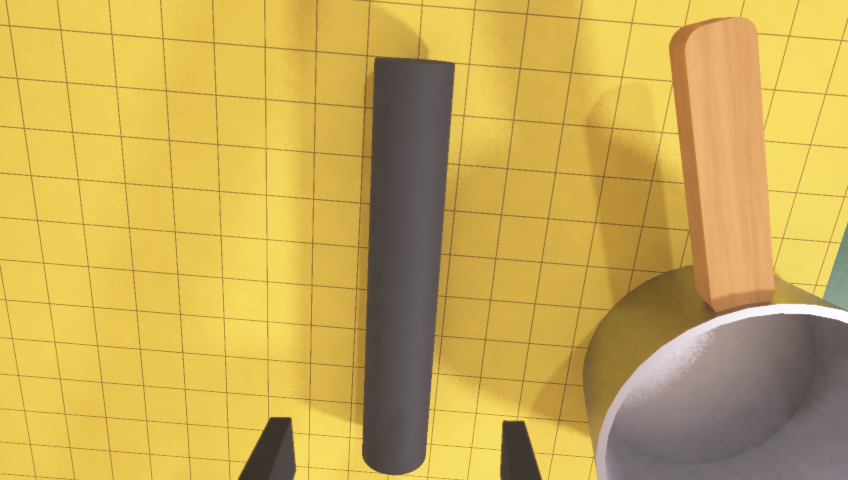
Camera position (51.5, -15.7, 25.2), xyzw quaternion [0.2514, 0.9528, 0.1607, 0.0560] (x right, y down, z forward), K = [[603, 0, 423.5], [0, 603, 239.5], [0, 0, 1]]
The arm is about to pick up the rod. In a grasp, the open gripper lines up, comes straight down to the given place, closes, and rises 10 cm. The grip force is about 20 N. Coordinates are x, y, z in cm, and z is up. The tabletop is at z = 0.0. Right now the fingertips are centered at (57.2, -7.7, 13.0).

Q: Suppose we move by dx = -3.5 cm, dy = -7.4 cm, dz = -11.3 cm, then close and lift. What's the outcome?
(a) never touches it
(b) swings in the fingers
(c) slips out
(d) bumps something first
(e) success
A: e
